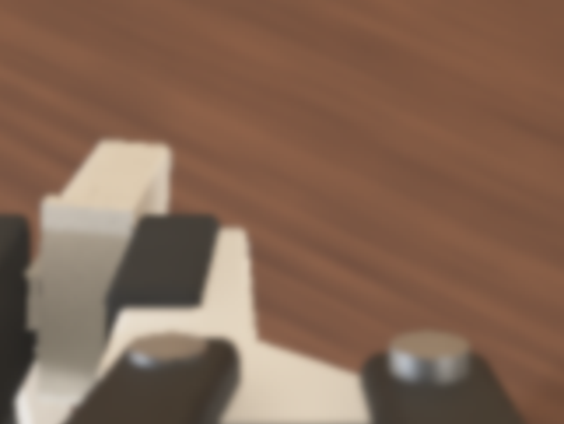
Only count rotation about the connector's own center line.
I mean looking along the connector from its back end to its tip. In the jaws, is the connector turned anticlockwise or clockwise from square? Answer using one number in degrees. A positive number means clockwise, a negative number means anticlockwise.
5
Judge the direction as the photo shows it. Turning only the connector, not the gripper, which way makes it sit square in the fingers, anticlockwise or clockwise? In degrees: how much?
anticlockwise, 5°
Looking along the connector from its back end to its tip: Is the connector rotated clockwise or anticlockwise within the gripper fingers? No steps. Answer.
clockwise
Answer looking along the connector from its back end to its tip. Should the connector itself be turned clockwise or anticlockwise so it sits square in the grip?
anticlockwise
